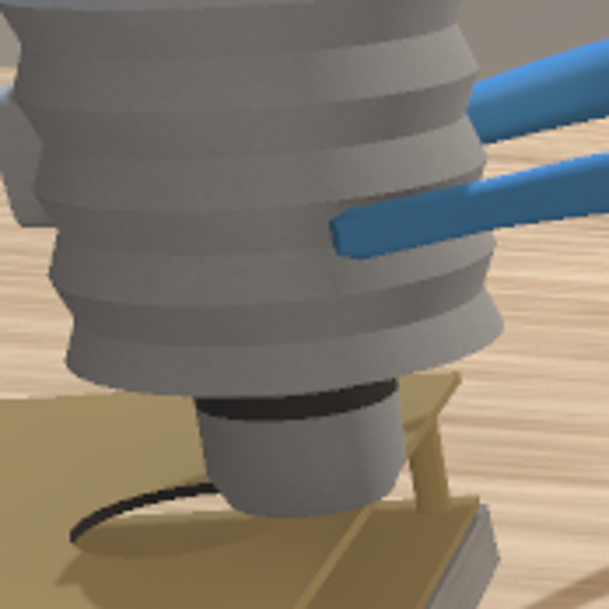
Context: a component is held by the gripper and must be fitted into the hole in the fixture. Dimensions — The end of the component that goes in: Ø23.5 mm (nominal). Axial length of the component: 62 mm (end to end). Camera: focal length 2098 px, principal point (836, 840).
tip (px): (311, 491)
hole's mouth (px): (185, 517)
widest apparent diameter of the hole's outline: 233 px
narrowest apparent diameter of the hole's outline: 67 px
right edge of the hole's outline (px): (299, 499)
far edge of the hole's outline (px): (182, 486)
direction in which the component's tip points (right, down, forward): [0.03, 0.89, 0.46]
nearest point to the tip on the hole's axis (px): (184, 513)
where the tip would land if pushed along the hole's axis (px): (312, 496)
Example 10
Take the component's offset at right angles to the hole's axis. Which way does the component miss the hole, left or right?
right
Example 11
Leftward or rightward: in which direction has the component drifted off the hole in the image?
Rightward
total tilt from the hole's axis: 2°
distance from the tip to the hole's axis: 15.0 mm
